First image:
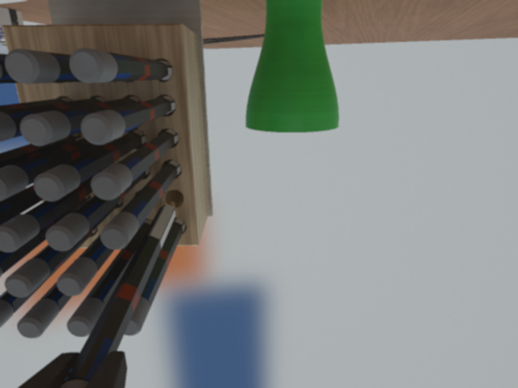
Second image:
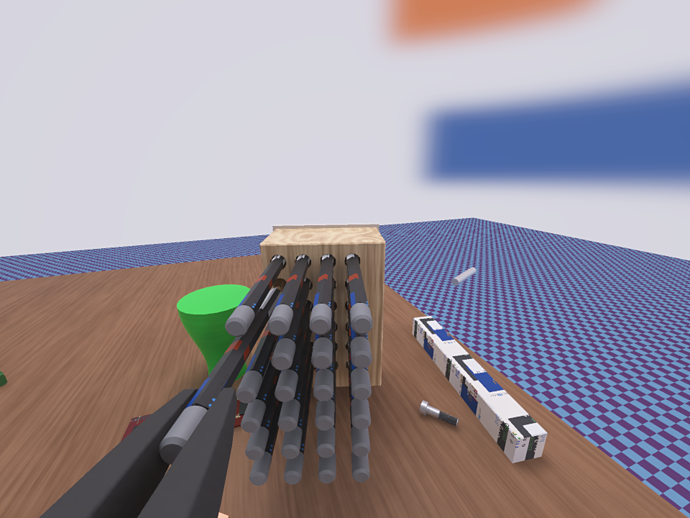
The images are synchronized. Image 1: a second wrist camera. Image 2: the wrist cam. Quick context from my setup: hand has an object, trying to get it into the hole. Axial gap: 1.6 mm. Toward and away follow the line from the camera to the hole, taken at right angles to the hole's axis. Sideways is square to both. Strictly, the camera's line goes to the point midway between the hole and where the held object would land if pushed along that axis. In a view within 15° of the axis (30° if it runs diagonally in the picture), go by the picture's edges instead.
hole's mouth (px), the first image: (174, 198)
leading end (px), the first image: (173, 200)
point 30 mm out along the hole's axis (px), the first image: (159, 222)
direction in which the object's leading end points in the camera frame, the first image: [-0.03, -0.39, 0.92]
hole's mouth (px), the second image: (280, 285)
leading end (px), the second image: (280, 286)
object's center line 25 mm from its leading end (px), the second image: (270, 301)
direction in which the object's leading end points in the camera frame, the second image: [-0.01, -0.24, 0.97]
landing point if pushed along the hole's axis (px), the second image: (280, 285)
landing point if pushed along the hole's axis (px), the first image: (173, 199)

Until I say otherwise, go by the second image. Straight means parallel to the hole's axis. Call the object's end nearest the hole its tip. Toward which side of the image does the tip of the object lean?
Right

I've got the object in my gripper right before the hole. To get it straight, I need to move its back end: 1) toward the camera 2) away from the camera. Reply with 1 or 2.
2

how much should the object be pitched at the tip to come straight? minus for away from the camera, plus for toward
+3°
